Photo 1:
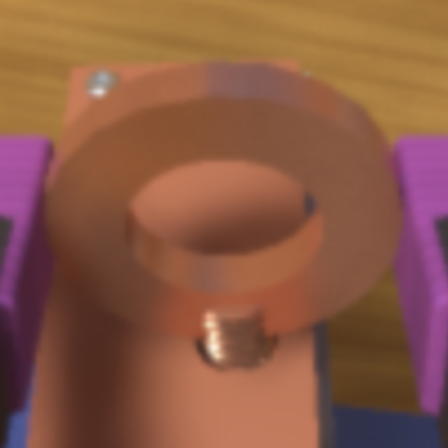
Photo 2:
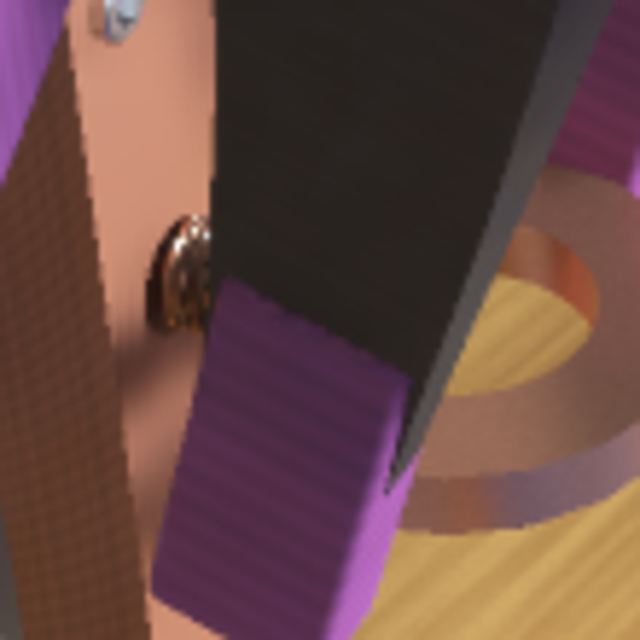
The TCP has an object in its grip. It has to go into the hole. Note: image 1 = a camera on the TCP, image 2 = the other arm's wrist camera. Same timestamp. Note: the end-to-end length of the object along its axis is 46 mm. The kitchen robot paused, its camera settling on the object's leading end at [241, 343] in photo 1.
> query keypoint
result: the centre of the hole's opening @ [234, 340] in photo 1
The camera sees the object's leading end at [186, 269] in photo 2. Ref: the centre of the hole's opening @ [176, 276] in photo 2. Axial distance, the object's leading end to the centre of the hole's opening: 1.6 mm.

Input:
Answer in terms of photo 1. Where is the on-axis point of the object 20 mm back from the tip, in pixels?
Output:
[227, 242]
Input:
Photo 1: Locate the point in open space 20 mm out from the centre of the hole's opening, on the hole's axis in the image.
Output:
[229, 243]
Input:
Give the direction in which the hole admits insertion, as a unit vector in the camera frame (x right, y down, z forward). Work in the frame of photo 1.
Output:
[0.04, 0.70, 0.71]
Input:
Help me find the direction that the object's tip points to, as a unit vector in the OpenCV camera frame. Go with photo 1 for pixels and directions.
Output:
[0.09, 0.72, 0.68]
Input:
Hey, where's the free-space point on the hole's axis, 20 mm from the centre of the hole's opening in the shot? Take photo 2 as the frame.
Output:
[386, 325]
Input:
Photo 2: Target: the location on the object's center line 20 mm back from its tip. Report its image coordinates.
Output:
[403, 318]
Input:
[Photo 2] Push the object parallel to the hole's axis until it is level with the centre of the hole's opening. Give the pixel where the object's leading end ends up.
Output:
[169, 265]
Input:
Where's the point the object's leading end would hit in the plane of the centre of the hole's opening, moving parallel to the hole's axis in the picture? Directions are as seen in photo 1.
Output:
[241, 350]
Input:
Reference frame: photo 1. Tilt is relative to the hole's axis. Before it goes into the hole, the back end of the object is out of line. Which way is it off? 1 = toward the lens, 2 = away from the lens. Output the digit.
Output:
2
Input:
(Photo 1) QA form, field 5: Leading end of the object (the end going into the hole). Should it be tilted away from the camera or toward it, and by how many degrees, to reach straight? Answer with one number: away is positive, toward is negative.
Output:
1.9°
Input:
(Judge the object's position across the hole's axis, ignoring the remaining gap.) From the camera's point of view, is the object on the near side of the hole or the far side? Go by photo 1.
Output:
The near side.
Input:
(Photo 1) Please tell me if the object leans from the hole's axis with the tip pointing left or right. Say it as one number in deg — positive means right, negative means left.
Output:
2.7
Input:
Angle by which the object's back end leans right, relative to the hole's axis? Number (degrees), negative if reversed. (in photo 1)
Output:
-2.7
